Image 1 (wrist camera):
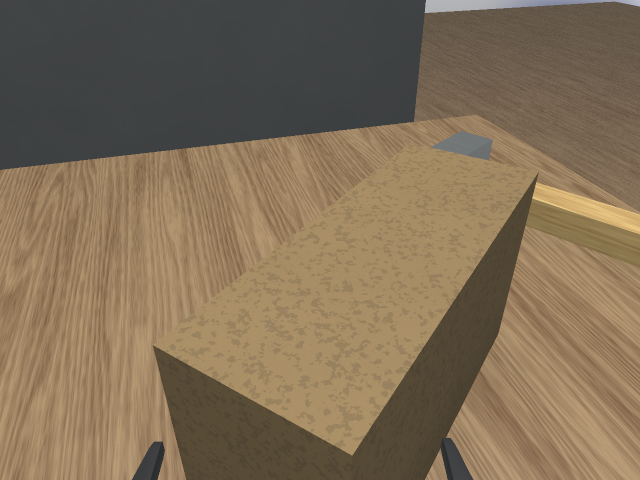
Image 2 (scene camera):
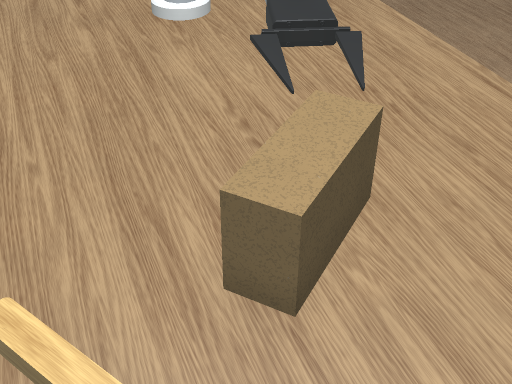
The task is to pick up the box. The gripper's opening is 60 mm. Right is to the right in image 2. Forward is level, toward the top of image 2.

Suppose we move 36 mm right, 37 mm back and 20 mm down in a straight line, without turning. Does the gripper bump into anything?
Yes.
